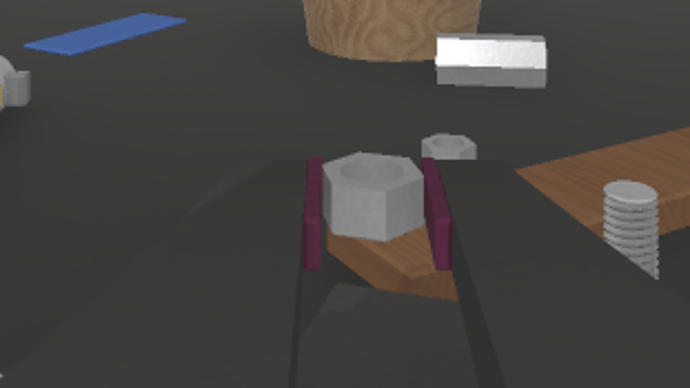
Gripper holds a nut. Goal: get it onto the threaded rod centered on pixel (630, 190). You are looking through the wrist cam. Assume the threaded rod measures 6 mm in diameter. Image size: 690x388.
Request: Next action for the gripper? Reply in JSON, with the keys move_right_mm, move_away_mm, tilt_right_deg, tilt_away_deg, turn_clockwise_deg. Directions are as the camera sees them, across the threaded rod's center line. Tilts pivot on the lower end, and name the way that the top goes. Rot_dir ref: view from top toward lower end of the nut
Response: {"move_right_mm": 27.3, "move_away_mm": 13.2, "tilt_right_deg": 0, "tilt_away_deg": 0, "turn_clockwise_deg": 0}

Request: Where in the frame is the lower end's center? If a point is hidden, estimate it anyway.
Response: (372, 220)

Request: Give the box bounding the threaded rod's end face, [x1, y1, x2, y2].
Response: [603, 180, 657, 200]

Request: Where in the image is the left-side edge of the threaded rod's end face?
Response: (603, 188)

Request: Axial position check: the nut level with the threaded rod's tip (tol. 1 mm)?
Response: Yes

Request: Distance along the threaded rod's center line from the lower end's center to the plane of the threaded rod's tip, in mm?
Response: 0.1 mm

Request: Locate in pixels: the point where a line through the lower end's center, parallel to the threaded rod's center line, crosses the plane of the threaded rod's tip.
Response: (372, 221)

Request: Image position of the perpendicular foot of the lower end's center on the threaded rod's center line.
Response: (630, 188)

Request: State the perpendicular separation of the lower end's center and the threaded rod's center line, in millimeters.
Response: 30.3
